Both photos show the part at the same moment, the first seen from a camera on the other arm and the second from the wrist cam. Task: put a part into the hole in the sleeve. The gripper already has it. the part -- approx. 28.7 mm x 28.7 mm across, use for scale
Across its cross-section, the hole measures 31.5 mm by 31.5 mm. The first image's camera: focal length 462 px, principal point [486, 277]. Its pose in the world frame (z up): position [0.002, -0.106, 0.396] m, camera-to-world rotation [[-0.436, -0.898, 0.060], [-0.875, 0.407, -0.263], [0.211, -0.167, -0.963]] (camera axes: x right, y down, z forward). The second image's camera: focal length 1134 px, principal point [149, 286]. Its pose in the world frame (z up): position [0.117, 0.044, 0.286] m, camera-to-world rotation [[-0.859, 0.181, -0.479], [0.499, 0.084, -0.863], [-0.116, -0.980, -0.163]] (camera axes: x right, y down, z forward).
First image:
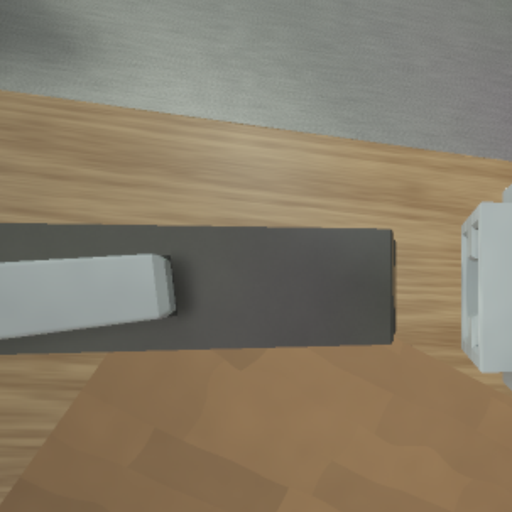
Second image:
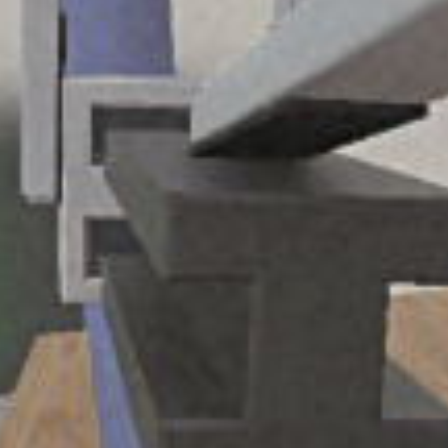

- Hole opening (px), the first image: [469, 287]
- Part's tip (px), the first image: [394, 286]
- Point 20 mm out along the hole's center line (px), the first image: [397, 287]
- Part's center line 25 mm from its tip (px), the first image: [300, 287]
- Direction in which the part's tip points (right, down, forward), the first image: [0.99, 0.00, 0.17]
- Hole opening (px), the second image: [175, 195]
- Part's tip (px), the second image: [189, 218]
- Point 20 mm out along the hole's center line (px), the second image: [189, 210]
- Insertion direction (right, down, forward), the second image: [-0.09, -0.20, 0.98]
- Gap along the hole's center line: 0.0208 m
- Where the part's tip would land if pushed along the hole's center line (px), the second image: [174, 202]
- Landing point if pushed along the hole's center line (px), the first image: [468, 286]

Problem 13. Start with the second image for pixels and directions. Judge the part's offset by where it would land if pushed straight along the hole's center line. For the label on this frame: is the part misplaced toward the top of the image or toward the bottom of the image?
Bottom

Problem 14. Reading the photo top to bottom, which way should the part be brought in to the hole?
Toward the top

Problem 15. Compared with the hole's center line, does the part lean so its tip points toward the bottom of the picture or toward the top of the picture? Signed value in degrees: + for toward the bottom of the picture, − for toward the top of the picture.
0.2

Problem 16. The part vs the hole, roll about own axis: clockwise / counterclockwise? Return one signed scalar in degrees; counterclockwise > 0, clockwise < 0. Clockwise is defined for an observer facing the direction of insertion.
0.0

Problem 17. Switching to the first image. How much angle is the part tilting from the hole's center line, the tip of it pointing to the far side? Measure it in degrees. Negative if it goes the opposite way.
0.2
